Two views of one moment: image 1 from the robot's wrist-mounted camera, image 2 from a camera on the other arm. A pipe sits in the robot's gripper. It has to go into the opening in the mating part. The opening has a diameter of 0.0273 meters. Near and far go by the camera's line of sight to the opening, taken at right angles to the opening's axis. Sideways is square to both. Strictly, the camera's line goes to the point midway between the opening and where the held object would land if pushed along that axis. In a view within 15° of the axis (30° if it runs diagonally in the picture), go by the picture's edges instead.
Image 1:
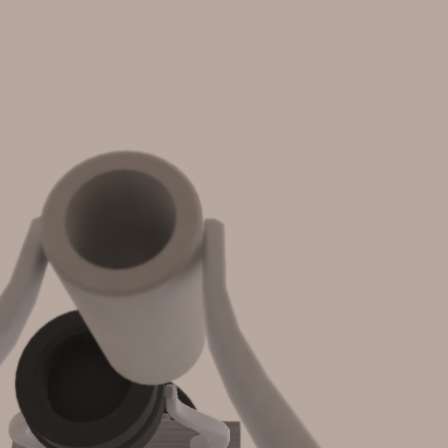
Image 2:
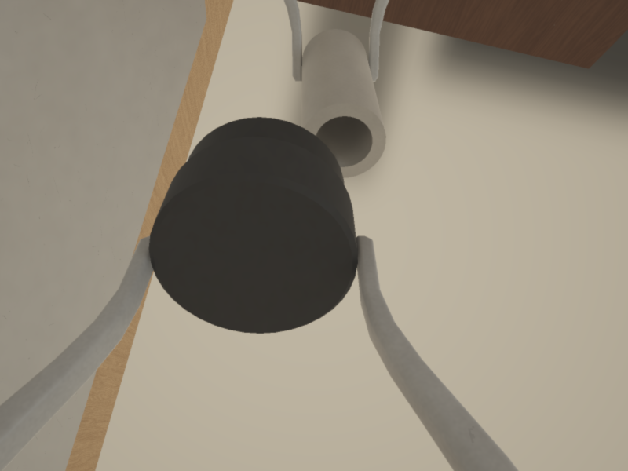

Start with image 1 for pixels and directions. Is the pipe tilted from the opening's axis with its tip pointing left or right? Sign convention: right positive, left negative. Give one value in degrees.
2
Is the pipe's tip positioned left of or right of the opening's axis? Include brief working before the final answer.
Tip at (153, 331), opening at (85, 374)
Gap along the axis ≈ 32.3 mm
Pushed straight in, it lands at (160, 368)
Its miss has a component of 72.3 px right
Scale that way ≈ 3.43 px/mm
Offset = 72.3 / 3.43 = 21.1 mm
=> right
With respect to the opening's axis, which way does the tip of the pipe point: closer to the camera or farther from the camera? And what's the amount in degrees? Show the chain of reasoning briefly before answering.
Tip at (153, 331)
50 mm back along its center line: (131, 255)
If it were straight, that would be at (136, 242)
The difference has a component of 10.7 px closer to the camera
At about 4.81 px/mm, that's 10.7 / 4.81 = 2.2 mm
Its tail end leans asin(2.2 / 50) = 3° that way, so its tip points farther from the camera
=> farther, 3 degrees
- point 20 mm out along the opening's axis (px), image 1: (74, 353)
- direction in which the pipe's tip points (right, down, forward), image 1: [0.02, 0.44, 0.90]
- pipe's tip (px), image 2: (343, 142)
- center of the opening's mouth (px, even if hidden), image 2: (264, 192)
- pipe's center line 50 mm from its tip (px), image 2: (336, 77)
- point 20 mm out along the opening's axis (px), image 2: (269, 155)
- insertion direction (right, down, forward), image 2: [0.00, 0.60, -0.80]
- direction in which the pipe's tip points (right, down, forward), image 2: [0.01, 0.65, -0.76]
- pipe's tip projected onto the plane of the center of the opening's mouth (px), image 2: (349, 199)
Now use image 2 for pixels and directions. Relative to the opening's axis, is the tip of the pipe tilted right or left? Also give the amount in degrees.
right, 1 degree
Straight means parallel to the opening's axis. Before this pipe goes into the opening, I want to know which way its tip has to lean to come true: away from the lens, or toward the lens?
Toward the lens
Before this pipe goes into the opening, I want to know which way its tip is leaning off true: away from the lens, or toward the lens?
Away from the lens
